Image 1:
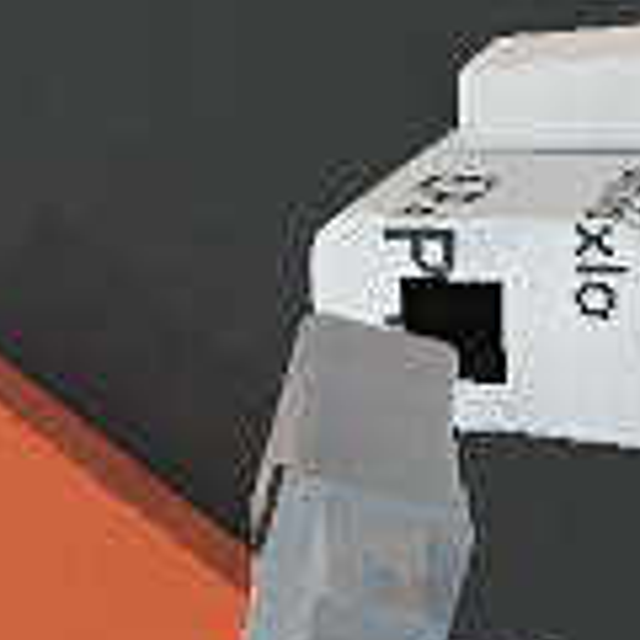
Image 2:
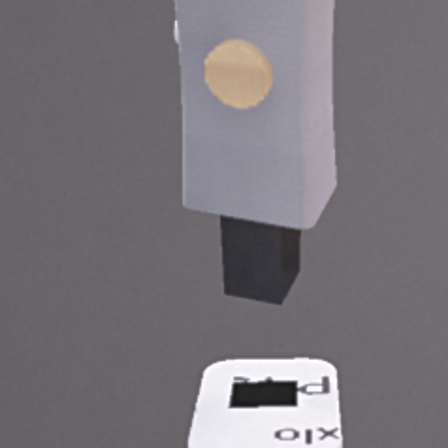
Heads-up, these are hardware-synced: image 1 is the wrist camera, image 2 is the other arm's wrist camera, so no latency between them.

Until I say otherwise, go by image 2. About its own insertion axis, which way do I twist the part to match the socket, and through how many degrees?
Counterclockwise, through 17 degrees.
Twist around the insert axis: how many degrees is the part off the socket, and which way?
17°, clockwise
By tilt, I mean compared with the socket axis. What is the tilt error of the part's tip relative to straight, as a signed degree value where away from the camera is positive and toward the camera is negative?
+19°
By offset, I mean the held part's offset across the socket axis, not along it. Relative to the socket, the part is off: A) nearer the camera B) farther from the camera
B
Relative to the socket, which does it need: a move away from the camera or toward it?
toward
